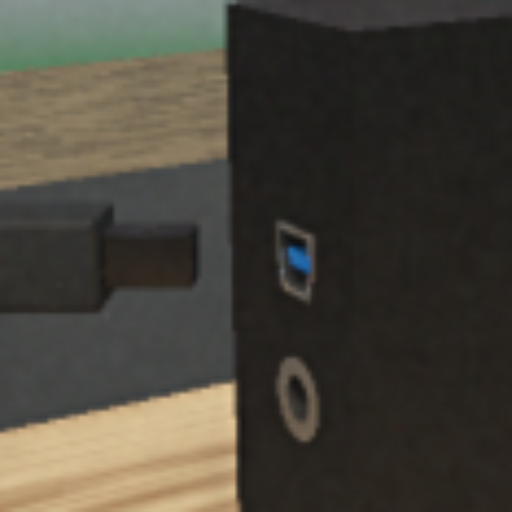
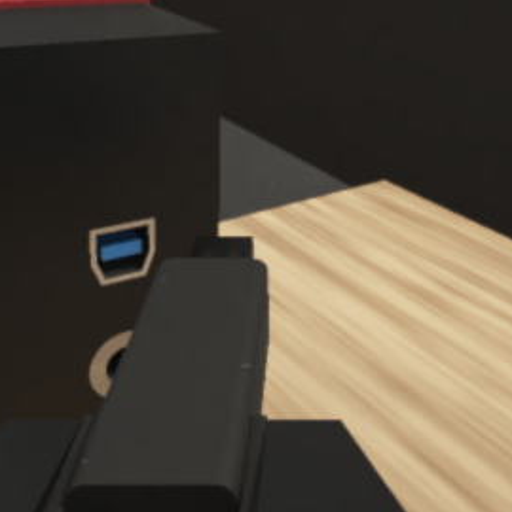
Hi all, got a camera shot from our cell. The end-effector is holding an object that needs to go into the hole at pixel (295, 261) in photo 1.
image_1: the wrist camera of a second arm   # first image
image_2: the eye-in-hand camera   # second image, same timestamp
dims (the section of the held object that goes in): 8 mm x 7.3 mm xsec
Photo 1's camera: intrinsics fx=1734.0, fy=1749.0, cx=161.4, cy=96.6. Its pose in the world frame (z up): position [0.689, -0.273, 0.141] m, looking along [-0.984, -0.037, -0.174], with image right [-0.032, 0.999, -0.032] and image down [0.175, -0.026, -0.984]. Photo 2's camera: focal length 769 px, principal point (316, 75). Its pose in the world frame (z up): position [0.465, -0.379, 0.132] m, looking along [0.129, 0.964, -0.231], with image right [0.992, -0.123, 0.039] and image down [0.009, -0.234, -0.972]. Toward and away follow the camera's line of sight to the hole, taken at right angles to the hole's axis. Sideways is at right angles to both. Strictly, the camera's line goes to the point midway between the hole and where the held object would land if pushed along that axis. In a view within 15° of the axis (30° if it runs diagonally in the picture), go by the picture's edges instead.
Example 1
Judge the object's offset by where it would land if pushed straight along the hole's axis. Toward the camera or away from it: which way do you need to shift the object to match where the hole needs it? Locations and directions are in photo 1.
Away
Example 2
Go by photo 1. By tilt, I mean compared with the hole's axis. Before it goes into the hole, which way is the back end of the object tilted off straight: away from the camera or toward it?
The back end is tilted 32° away from the camera.
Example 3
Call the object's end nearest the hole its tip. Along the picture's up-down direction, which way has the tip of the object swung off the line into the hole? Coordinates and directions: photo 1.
Downward
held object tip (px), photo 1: (195, 256)
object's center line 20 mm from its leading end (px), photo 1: (48, 255)
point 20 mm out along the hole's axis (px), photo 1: (166, 281)
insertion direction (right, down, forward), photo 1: [0.92, -0.10, 0.39]
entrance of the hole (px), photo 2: (123, 252)
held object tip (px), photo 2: (226, 258)
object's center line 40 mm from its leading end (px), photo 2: (176, 461)
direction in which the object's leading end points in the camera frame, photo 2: [0.00, -0.24, 0.97]
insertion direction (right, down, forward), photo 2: [-0.54, -0.21, 0.81]
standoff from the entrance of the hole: 19.4 mm
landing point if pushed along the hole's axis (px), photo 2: (173, 210)
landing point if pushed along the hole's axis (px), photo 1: (324, 237)
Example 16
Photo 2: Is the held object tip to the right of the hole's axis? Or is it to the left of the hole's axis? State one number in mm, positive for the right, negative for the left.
10.1
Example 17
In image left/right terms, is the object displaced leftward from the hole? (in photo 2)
No
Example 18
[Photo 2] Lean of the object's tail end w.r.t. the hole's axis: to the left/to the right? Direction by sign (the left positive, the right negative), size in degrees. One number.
26
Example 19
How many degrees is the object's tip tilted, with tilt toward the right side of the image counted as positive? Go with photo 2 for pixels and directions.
26°
